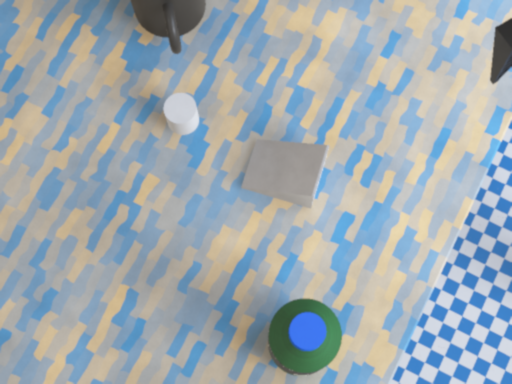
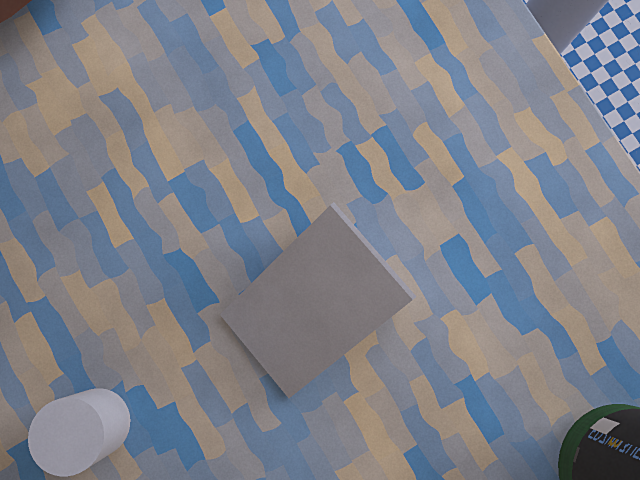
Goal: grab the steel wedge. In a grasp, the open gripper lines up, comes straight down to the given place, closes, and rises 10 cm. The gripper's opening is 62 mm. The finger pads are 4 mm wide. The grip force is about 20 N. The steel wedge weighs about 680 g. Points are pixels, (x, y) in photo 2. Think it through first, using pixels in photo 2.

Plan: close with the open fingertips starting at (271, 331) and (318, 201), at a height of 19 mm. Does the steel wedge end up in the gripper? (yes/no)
Way in: clear.
The fingers overlap it by 20 mm from their tips.
They meet a corner or a slope.
That's too steep for friction to hold.
Answer: no
